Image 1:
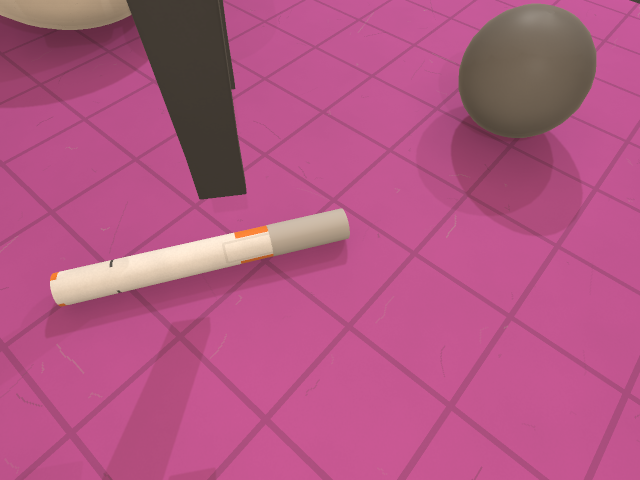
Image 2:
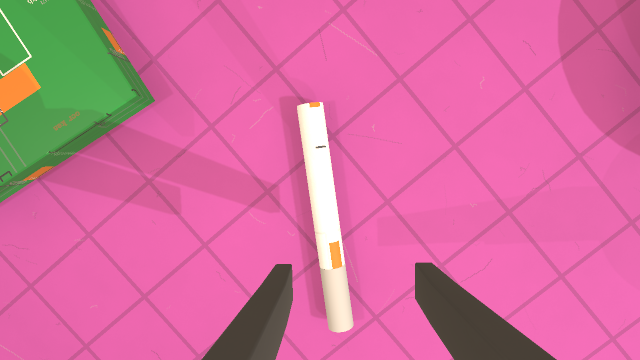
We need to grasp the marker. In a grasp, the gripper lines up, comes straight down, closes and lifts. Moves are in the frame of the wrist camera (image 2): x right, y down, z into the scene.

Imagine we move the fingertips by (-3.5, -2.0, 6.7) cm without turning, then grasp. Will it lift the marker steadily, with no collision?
No.

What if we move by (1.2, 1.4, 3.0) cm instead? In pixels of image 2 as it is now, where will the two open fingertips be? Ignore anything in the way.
(319, 291) and (421, 290)

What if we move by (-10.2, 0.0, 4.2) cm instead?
(117, 259) and (210, 258)

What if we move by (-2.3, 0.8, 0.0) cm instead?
(239, 300) and (361, 299)
